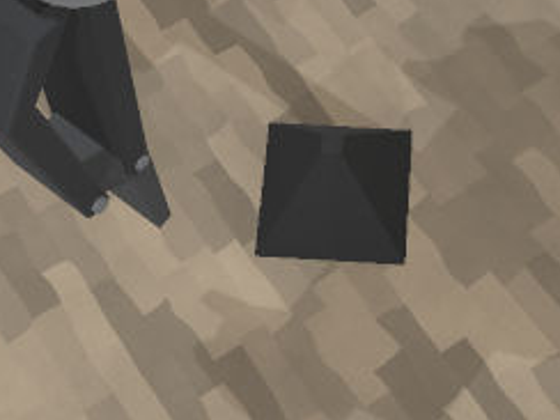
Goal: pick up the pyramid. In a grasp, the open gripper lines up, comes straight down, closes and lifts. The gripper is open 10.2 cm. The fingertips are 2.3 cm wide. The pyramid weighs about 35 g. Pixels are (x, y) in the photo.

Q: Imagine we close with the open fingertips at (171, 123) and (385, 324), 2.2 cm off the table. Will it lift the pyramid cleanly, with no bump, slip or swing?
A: No.
